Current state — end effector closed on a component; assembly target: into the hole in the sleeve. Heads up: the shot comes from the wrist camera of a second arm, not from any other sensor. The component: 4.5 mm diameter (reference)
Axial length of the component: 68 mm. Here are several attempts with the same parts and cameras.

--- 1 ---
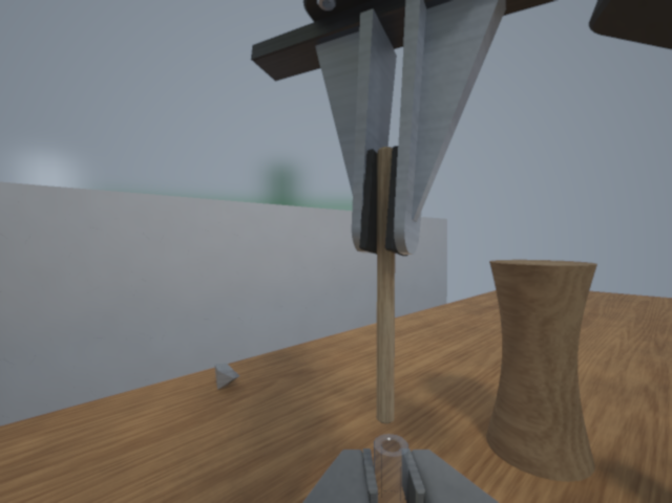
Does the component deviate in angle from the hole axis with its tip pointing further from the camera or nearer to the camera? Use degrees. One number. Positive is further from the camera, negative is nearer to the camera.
-3
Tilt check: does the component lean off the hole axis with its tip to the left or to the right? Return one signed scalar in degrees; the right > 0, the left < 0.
0

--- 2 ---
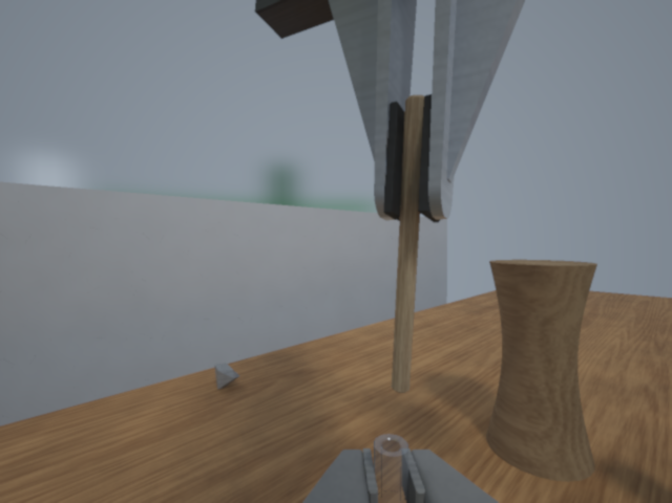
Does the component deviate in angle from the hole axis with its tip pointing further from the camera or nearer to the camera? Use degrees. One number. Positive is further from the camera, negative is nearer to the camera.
+5
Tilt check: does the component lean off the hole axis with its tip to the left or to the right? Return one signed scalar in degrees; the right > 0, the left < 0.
-3

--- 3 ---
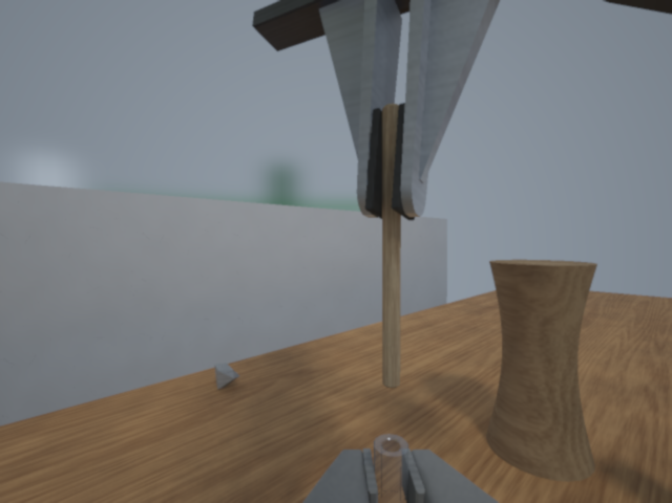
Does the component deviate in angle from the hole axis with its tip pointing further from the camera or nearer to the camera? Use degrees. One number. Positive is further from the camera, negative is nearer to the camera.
0
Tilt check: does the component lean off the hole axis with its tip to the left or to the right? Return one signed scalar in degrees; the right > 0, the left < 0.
0

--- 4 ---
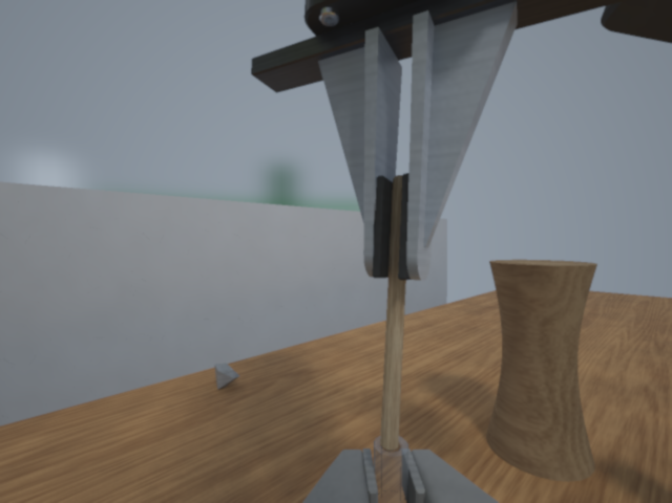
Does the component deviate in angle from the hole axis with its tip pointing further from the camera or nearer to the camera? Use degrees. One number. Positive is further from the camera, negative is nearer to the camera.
-5
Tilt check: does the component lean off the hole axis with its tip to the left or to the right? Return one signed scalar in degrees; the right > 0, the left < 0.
-3

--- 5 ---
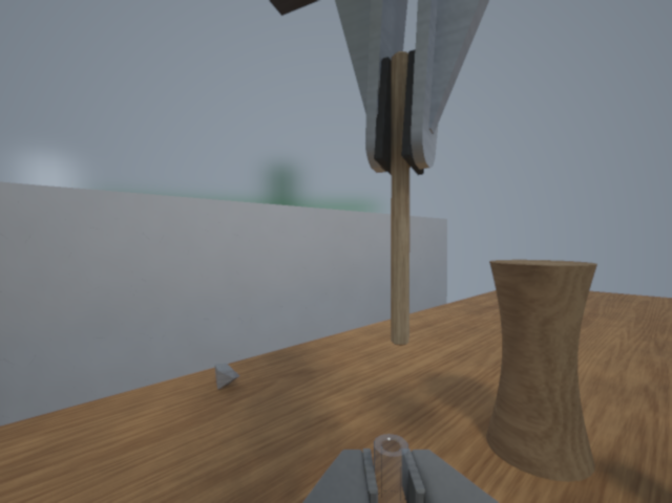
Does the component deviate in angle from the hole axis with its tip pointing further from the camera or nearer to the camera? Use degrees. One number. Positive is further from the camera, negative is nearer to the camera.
0
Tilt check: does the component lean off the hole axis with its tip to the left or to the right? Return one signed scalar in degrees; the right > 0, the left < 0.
0

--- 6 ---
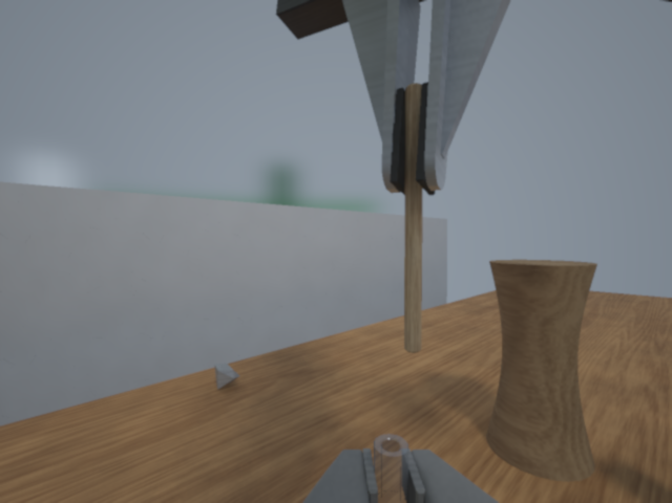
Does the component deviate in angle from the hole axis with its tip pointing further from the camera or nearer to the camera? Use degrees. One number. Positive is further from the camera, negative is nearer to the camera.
0
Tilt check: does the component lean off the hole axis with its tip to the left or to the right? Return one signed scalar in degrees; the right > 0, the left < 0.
0

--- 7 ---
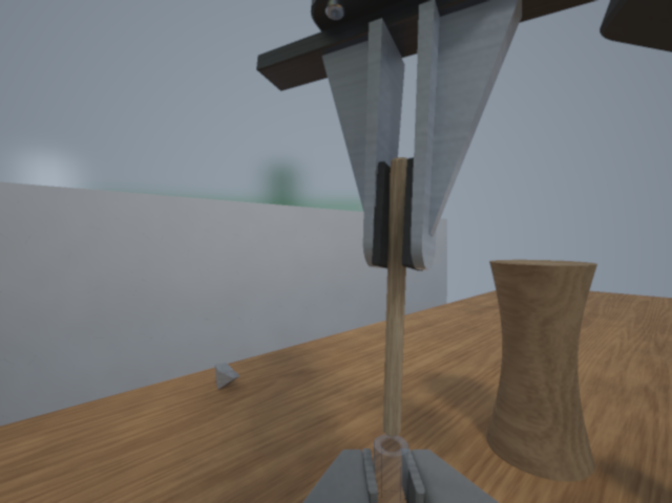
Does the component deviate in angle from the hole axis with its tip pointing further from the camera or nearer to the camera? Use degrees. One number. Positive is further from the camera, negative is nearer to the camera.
+1
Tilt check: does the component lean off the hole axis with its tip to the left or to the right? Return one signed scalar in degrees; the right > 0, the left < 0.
-2

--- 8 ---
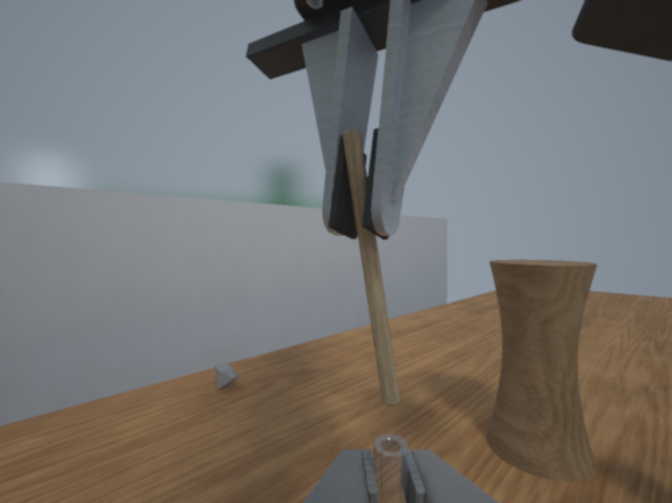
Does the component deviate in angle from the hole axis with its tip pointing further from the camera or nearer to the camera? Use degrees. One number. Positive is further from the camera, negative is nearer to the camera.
-3
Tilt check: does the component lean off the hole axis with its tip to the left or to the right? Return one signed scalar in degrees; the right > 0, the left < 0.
+8
